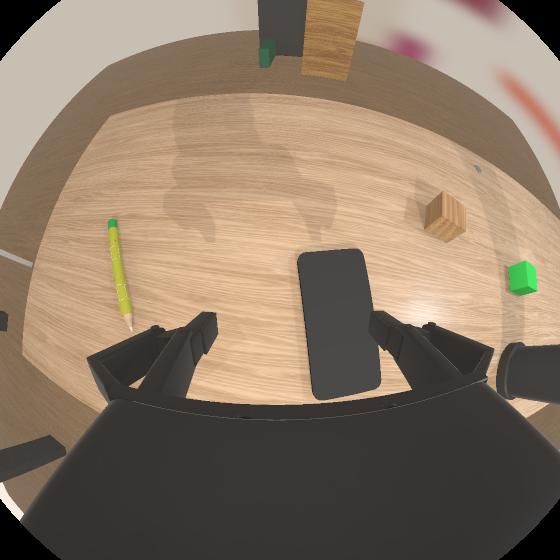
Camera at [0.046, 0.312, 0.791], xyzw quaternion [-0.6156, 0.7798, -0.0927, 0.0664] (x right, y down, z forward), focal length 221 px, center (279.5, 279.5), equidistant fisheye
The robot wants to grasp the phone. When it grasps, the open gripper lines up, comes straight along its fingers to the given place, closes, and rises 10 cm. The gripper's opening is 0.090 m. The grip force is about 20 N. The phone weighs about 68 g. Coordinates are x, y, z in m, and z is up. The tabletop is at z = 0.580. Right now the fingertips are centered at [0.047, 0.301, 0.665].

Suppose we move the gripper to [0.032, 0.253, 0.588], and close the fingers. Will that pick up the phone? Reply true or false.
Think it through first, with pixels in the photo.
Open fingertips: [294, 330] and [384, 326]
Their height above the table: 0.008 m
Way in: clear.
The fingers overlap it by 0.004 m from their tips.
Width at the pads: 0.069 m
Once gripped, the pads press on it about 10° from head-on.
Weight: about 68 g
Center of mass: [340, 322]
The pads can hold that.
Answer: true
